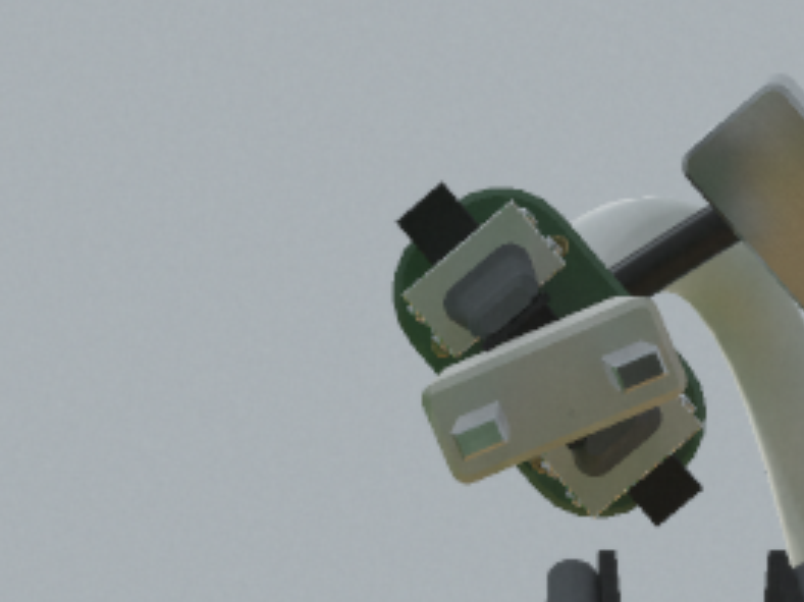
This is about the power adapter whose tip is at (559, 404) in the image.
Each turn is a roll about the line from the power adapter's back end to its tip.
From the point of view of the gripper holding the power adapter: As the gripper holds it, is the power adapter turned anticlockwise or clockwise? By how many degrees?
Anticlockwise, 18°
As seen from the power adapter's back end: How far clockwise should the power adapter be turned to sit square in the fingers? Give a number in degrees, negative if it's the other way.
18
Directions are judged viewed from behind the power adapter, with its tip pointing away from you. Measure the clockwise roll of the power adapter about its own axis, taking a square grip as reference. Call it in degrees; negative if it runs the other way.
-18
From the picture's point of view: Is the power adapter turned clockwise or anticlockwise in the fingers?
Clockwise
